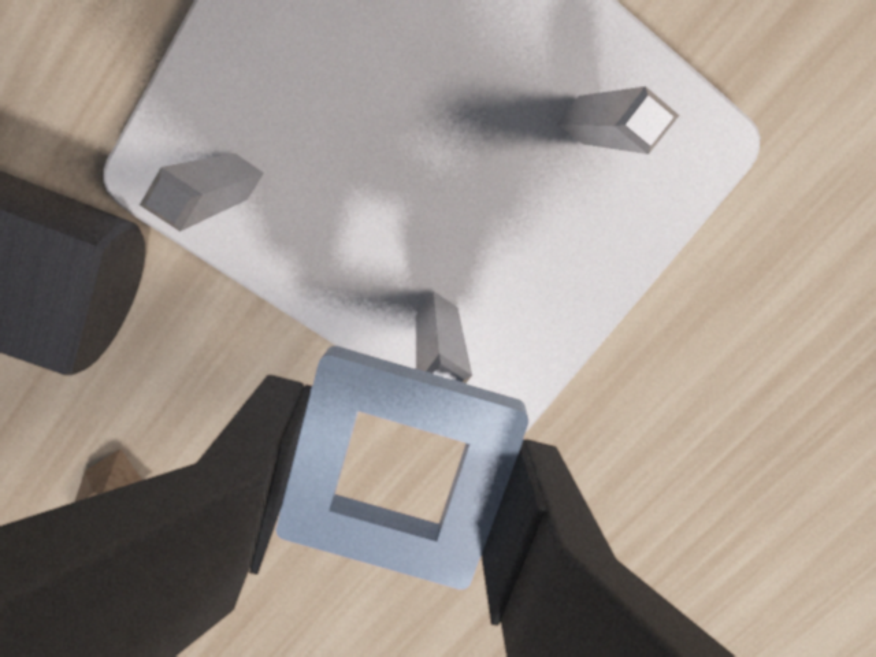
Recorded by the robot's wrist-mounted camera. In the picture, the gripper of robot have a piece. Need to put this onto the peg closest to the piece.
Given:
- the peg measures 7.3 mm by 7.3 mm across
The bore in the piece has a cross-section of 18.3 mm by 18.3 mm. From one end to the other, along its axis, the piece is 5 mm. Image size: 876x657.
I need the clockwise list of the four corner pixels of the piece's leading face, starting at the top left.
(328, 342), (528, 401), (467, 570), (283, 518)
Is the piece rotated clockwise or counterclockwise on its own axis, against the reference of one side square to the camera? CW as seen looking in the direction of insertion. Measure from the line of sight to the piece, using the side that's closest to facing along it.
clockwise
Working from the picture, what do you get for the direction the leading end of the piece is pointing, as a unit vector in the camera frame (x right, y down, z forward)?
[0.05, -0.27, 0.96]
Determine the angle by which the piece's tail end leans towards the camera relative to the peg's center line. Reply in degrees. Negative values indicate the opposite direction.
3.2
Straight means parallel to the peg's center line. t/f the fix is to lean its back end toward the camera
false
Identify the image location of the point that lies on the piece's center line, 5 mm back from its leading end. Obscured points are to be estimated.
(398, 476)
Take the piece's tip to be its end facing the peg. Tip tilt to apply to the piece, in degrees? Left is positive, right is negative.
+4.4°
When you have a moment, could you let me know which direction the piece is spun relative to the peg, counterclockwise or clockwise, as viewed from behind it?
Counterclockwise
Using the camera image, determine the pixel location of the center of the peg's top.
(444, 382)
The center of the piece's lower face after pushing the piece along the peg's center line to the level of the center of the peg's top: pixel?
(402, 435)
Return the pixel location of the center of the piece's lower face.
(401, 462)
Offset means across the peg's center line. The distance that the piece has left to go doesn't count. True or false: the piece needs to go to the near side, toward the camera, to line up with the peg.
True
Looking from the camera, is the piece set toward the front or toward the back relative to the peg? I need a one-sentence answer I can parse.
It is set toward the back.
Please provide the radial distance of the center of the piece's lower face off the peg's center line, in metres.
0.0127
